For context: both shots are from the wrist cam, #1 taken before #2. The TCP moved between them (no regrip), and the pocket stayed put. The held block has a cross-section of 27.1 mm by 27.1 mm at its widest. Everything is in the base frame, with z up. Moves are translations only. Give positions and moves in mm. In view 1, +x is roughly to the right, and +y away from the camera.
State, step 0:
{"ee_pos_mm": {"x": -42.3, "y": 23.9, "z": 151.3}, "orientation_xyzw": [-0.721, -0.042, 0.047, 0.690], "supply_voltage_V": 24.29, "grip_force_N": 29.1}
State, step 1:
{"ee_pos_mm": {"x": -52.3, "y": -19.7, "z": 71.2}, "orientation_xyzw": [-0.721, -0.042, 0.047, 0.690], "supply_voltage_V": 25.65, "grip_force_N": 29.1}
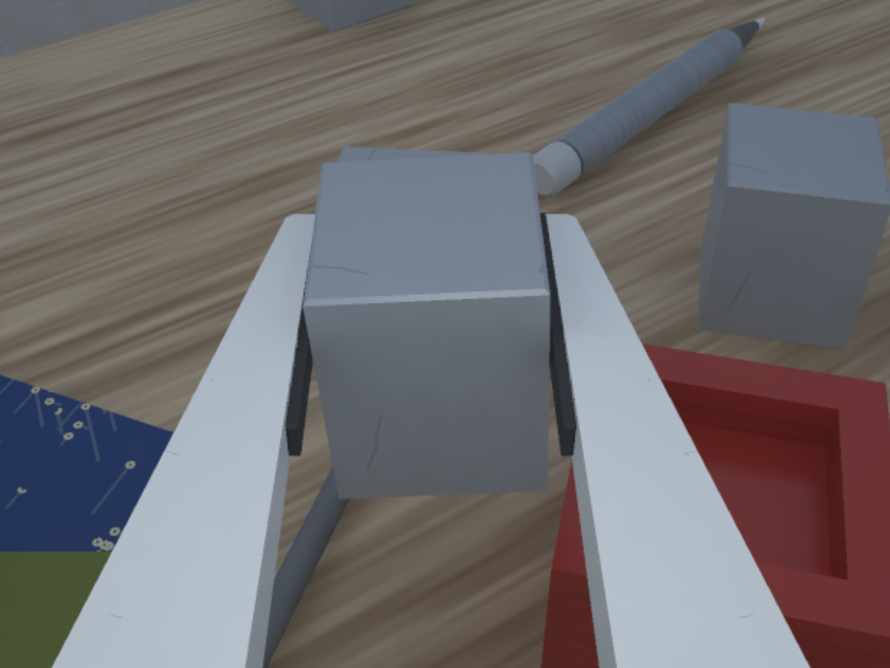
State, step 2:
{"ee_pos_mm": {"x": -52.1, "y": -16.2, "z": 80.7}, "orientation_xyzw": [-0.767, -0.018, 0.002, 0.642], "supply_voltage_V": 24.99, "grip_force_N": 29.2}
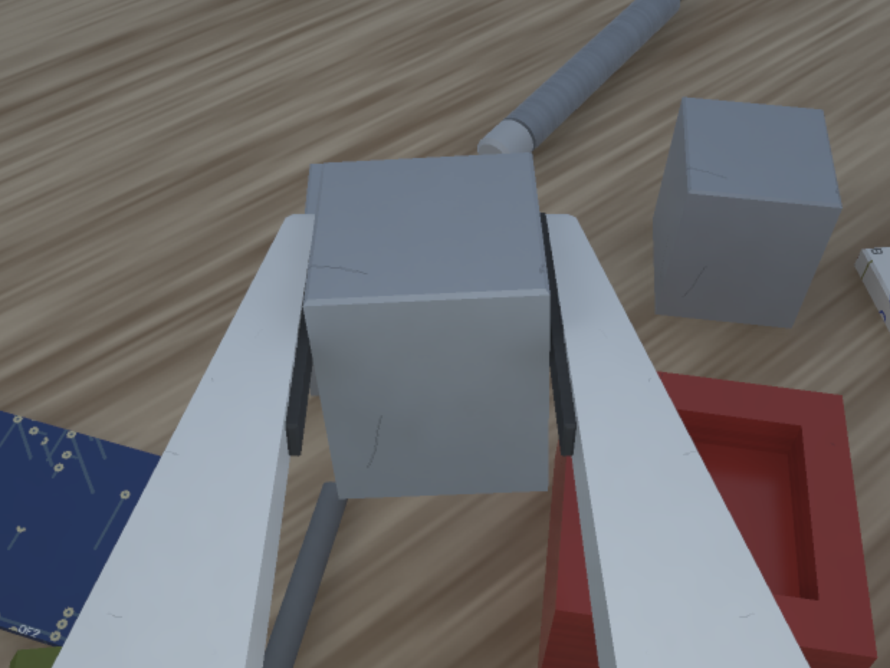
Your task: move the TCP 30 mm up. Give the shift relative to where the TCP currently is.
{"x": 0.0, "y": 0.0, "z": 30.0}

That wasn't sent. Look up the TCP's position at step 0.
{"x": -42.3, "y": 23.9, "z": 151.3}

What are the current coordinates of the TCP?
{"x": -52.1, "y": -16.2, "z": 80.7}
